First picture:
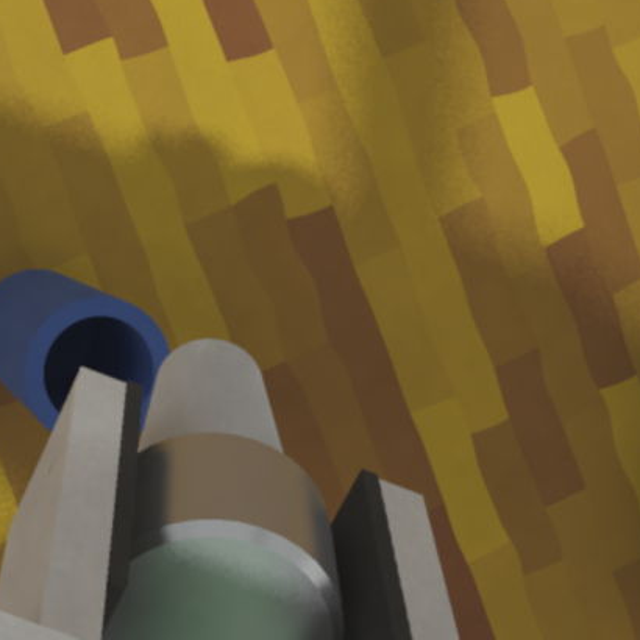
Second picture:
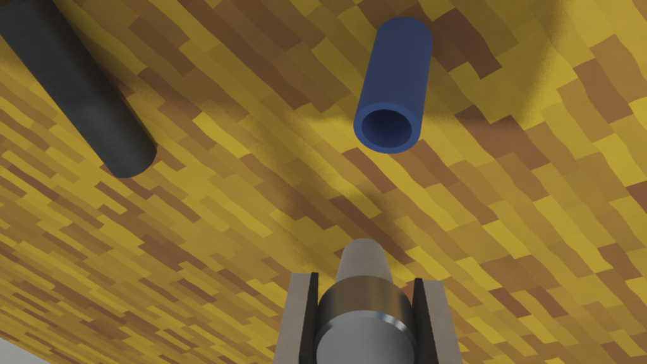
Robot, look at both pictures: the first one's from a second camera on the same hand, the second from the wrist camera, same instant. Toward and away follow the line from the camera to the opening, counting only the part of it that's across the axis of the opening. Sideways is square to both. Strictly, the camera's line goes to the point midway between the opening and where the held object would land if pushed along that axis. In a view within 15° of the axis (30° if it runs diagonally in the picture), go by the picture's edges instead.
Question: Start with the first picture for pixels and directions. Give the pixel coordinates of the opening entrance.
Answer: (99, 372)
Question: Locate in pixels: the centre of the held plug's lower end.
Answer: (209, 386)
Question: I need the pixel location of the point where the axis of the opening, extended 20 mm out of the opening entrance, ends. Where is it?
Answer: (133, 395)
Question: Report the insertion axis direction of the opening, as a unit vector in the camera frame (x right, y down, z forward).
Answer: [-0.23, -0.03, 0.97]
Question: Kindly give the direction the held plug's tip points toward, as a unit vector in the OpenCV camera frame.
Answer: [0.06, -0.37, 0.93]
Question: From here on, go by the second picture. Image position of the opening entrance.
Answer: (386, 129)
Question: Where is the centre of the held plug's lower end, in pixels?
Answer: (363, 257)
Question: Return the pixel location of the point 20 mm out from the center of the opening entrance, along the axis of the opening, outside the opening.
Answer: (377, 172)
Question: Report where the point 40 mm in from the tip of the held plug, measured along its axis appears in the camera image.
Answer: (365, 351)
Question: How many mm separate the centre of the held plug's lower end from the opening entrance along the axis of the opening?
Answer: 47 mm
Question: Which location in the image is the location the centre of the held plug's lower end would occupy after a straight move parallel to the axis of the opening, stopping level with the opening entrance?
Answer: (385, 142)
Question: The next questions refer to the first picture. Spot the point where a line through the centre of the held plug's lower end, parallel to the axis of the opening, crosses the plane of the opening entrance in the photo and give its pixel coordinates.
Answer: (111, 333)
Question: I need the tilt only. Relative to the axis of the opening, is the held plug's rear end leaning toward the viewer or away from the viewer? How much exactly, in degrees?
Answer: toward, 3°
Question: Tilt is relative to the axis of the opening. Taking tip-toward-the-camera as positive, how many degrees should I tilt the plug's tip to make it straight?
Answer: 3 degrees
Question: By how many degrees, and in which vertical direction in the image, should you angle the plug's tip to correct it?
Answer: 26° down
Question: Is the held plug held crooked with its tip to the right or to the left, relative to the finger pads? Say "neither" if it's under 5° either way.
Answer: neither
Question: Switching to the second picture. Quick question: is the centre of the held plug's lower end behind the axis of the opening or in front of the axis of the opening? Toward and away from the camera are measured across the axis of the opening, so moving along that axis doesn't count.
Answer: behind
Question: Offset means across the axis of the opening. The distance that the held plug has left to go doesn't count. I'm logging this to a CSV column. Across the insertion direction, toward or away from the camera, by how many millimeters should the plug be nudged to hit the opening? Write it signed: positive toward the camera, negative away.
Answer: 6
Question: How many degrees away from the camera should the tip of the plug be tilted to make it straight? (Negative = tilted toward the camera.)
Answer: -26°
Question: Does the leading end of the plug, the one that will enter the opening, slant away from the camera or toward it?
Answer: away
